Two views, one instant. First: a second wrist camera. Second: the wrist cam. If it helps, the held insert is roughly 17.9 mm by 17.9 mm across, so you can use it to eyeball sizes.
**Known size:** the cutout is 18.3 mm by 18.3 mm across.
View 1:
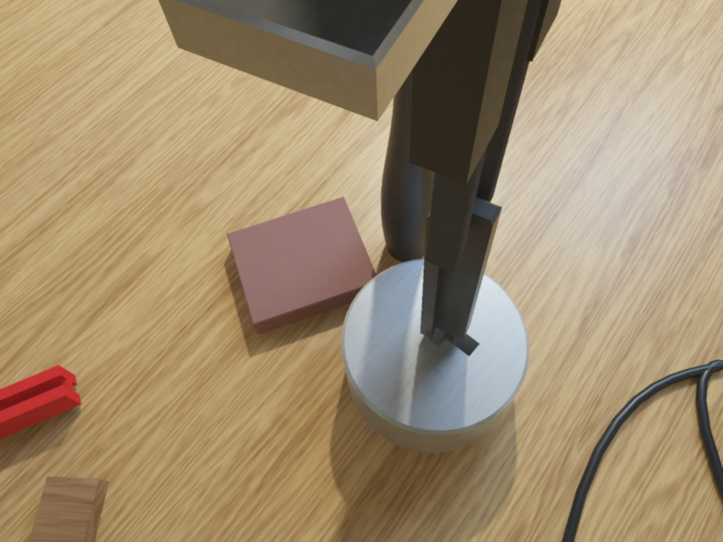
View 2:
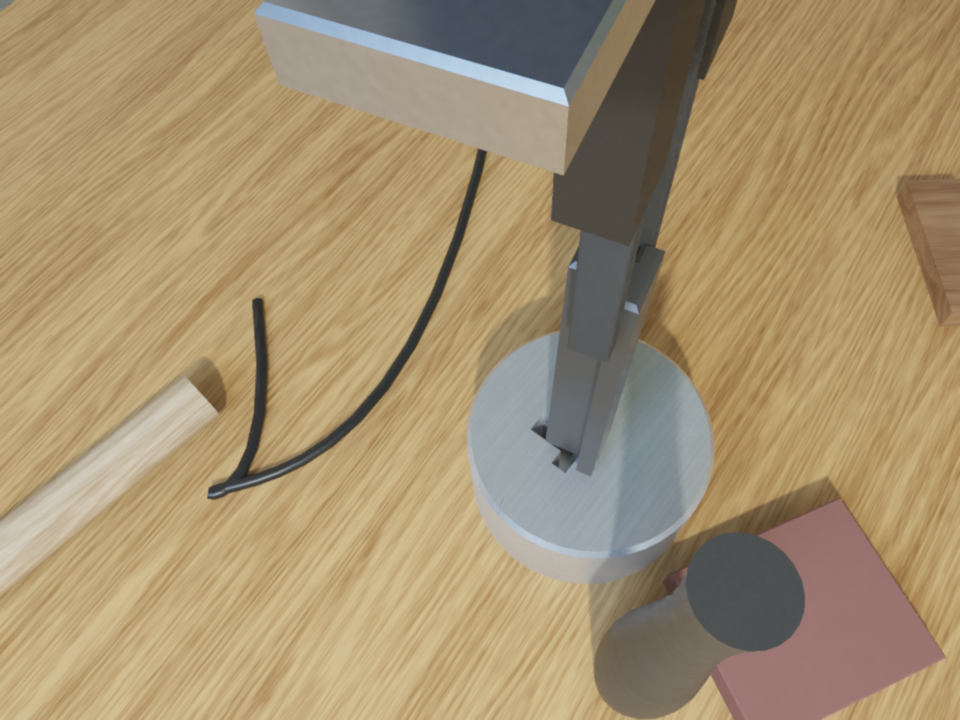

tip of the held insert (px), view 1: (447, 325)
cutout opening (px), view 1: (457, 337)
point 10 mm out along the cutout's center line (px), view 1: (460, 328)
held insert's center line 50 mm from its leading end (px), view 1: (455, 276)
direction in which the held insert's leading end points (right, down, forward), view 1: [0.07, 0.44, 0.90]
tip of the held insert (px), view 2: (574, 443)
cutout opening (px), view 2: (559, 436)
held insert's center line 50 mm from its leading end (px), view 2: (590, 371)
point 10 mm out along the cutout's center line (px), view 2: (560, 424)
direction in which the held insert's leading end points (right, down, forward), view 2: [0.02, 0.49, 0.87]
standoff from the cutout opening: 3 mm
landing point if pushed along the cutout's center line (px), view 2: (574, 447)
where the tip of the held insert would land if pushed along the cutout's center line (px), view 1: (446, 328)

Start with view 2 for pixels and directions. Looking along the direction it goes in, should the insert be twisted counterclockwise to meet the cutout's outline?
No.

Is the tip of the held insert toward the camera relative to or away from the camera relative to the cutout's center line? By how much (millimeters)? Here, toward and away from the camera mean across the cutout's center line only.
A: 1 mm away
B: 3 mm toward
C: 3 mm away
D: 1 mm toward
B

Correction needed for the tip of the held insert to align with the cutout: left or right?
left

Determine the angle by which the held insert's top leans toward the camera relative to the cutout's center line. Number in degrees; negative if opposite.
-2

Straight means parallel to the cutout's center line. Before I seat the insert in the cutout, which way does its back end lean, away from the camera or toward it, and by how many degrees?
Away from the camera, by 2 degrees.

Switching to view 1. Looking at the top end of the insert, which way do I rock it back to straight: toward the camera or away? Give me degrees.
Away from the camera, 2°

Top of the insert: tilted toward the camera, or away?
Toward
